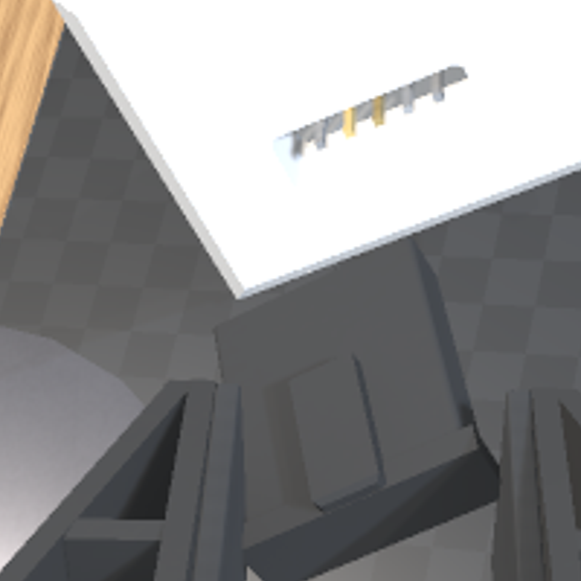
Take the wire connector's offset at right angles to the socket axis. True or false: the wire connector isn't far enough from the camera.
False
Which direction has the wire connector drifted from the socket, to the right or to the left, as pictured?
It has drifted to the left.
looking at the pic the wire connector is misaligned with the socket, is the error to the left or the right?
to the left
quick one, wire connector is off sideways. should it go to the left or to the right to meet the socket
to the right
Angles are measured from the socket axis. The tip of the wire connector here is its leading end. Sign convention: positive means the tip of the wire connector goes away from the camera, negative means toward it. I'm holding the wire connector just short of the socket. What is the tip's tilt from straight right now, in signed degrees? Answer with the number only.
-8
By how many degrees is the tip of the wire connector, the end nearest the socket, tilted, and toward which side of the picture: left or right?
11° to the left
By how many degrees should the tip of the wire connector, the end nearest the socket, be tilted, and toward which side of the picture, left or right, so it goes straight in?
11° to the right
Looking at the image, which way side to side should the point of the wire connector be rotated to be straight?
Right
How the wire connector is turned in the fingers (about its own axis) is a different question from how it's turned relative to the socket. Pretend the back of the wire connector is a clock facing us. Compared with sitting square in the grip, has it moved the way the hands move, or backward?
It has moved backward, 26°.
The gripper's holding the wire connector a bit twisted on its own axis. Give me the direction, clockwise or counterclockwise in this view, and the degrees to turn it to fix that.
Clockwise, 26°
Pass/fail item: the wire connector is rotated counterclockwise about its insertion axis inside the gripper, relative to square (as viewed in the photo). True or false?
True
